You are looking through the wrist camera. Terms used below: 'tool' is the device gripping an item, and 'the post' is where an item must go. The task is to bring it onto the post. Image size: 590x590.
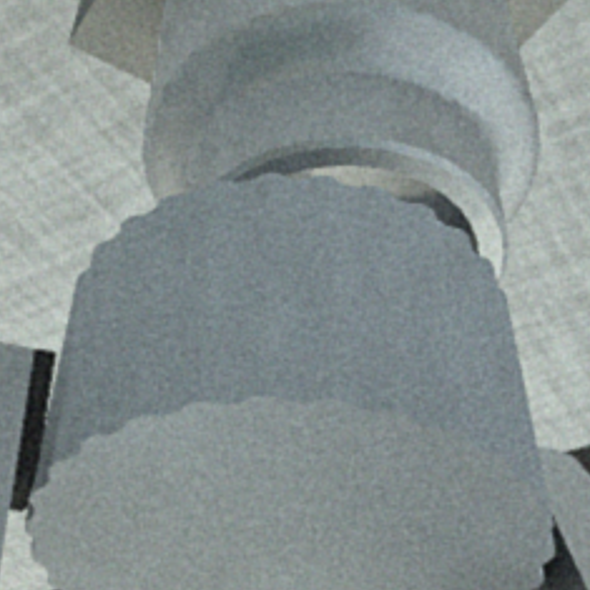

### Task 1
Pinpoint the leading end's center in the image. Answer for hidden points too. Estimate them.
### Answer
(286, 334)

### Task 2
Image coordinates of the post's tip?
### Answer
(342, 264)

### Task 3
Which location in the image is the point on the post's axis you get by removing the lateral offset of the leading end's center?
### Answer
(347, 368)

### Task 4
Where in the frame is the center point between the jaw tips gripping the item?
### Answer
(279, 408)

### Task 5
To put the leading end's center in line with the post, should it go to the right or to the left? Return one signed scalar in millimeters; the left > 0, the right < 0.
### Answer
-7.2

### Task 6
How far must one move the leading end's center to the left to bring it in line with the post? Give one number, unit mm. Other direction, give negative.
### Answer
-7.2

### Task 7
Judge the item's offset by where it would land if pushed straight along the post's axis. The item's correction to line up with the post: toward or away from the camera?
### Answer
Away

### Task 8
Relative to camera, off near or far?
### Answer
Near

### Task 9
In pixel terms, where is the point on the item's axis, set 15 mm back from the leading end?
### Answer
(286, 444)

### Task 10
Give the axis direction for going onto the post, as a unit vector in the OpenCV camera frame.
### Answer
[0.05, -0.65, 0.75]

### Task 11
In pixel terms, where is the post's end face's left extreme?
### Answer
(187, 266)

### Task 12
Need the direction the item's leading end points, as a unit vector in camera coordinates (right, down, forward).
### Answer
[0.05, -0.64, 0.77]

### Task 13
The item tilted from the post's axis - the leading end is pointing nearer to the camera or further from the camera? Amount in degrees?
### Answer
1° further

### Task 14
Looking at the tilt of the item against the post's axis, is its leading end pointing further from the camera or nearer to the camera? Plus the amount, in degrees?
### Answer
1° further

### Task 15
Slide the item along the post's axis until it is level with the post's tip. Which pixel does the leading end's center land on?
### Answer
(287, 231)

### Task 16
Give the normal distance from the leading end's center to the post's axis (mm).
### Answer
9.7
